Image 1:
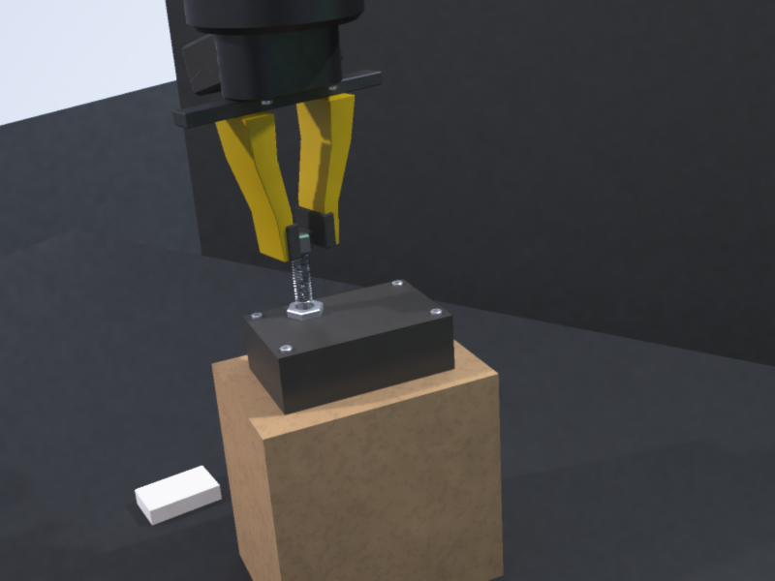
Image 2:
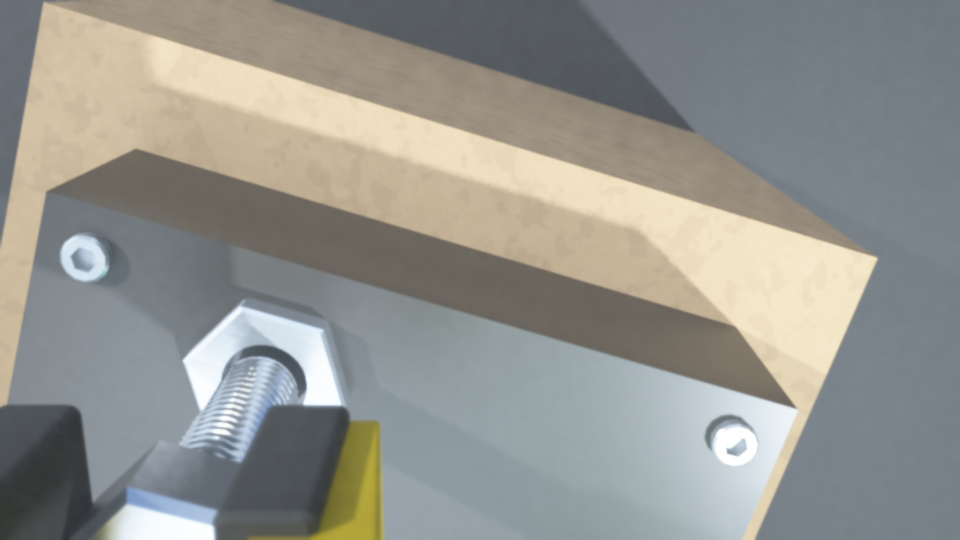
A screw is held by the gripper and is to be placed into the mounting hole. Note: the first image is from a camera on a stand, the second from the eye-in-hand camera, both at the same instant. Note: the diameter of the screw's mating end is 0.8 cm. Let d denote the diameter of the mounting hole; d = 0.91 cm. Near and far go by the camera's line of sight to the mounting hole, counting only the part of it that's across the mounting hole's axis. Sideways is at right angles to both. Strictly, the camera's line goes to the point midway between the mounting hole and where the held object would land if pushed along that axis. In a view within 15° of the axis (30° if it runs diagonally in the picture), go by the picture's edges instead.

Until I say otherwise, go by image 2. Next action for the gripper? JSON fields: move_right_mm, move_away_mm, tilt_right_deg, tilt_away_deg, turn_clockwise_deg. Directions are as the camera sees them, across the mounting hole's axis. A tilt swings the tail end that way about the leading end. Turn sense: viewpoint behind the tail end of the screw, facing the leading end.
{"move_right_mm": 0.1, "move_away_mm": 0.5, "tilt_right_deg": 0, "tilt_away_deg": 0, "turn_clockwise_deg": 0}
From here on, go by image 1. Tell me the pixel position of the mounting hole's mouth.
[304, 306]
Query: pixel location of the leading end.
[304, 300]
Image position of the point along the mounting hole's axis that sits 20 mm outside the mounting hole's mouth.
[300, 265]
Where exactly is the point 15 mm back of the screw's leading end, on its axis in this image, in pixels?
[300, 270]
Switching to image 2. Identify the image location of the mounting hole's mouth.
[264, 385]
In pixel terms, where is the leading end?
[260, 391]
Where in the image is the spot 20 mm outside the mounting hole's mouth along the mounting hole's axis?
[214, 478]
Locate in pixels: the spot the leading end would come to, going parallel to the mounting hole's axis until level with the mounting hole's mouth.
[265, 381]
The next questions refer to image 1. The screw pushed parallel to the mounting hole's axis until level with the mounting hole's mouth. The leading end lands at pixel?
[304, 305]
